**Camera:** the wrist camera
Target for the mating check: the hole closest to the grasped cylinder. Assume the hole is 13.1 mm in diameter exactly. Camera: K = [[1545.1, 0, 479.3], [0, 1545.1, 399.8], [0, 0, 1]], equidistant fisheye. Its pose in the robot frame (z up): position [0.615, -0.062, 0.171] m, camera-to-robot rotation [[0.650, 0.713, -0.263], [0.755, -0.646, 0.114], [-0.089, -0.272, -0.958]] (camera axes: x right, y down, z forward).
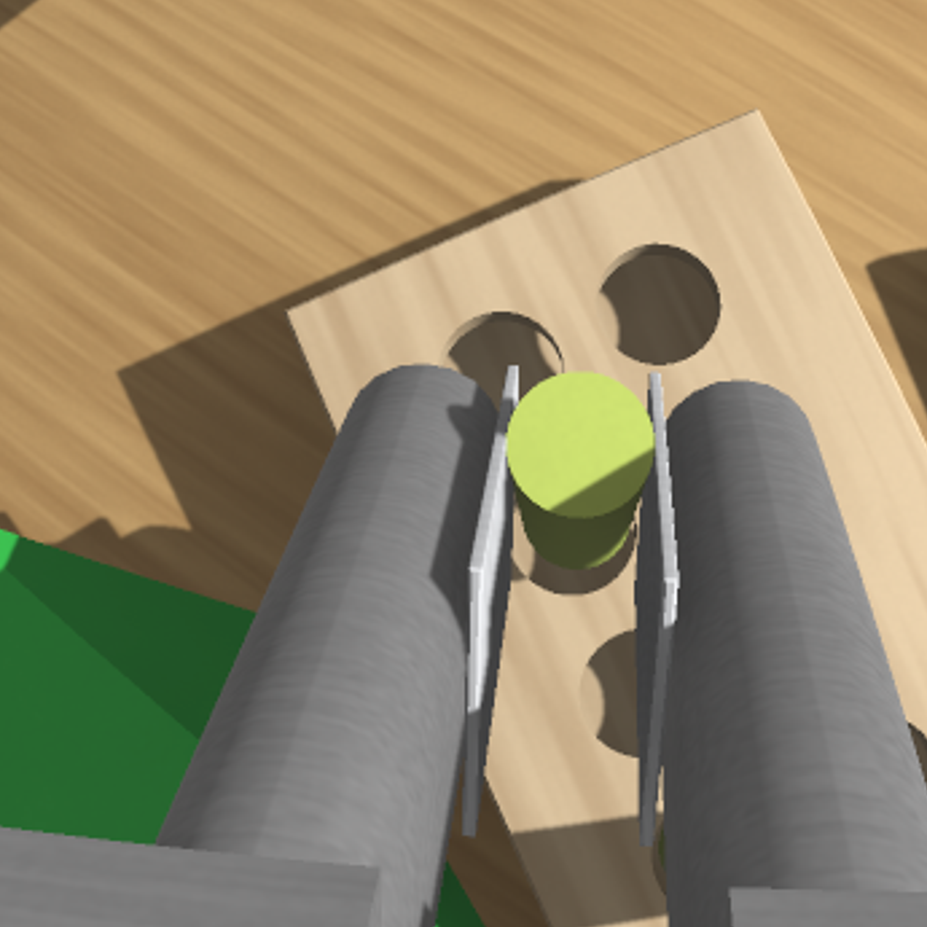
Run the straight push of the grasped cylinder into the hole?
Yes. It's lined up and straight, so slide it straight in.
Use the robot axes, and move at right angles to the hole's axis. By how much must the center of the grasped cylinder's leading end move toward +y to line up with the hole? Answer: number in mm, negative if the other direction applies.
-0.9
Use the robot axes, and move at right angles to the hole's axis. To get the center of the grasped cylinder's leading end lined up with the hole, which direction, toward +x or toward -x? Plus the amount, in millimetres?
0.3 mm +x
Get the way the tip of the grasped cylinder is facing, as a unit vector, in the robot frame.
[-0.08, 0.03, -1.00]
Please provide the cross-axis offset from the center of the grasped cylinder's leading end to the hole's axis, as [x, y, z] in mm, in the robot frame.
[0.3, -0.9, 0.0]
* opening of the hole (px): (571, 531)
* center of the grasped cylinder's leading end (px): (576, 515)
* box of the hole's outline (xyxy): [507, 467, 636, 595]
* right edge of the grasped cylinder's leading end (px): (630, 514)
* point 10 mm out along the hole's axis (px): (572, 519)
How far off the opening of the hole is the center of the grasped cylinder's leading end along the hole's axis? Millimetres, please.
Unclear when looking along the axis: about 1 to 18 mm. A look from the side would help.
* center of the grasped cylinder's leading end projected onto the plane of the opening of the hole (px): (576, 523)
